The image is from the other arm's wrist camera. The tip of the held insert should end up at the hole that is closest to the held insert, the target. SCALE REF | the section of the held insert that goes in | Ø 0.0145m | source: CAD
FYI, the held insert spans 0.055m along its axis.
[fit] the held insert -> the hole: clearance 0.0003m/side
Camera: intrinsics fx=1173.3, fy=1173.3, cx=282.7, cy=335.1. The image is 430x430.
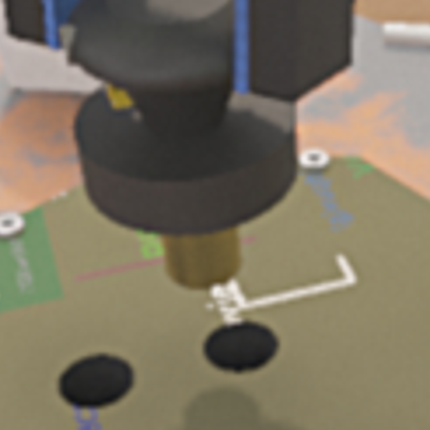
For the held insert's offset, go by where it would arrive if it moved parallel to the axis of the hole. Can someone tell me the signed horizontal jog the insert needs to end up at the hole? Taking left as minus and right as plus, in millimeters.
+5.3 mm
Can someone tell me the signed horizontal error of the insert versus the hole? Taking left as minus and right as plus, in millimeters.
-5.3 mm
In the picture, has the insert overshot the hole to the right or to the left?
It has overshot to the left.
